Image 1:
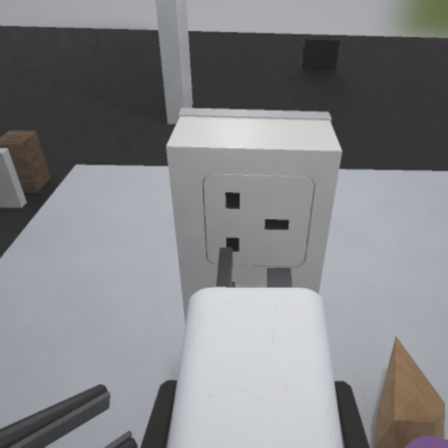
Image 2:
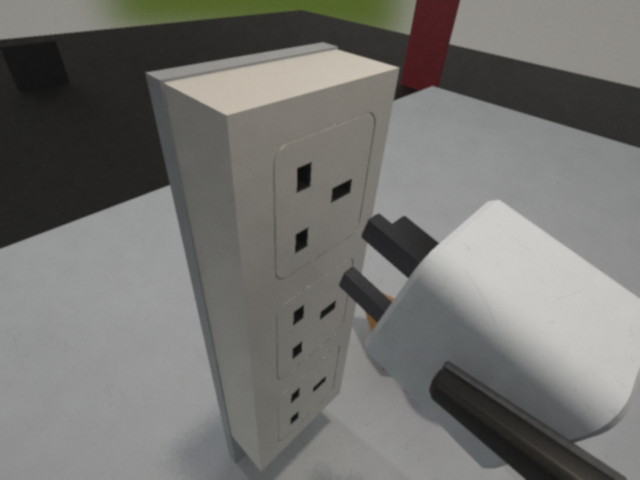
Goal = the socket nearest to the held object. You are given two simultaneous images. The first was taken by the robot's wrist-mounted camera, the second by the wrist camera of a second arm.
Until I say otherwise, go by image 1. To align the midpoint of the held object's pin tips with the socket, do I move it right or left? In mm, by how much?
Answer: Right, 0.2 mm
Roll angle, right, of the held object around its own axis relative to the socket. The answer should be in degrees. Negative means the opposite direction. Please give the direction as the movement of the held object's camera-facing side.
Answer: -1
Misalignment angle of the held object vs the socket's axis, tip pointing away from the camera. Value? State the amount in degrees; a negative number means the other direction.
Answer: -13
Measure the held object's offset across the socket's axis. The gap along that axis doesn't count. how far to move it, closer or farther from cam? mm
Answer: closer, 2.0 mm
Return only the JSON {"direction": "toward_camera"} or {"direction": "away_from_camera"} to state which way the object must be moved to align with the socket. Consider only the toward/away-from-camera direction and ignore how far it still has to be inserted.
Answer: {"direction": "toward_camera"}
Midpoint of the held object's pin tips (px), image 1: [256, 269]
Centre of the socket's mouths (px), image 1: [257, 224]
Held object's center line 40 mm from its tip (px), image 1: [255, 415]
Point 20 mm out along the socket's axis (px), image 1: [257, 264]
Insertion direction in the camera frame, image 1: [0.00, -0.48, 0.88]
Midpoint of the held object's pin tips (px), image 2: [377, 236]
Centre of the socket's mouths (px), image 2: [325, 199]
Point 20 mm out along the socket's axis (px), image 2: [378, 229]
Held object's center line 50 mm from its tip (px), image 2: [537, 372]
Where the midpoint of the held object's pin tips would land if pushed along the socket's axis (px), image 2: [324, 204]
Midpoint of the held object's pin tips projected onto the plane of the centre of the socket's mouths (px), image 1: [256, 228]
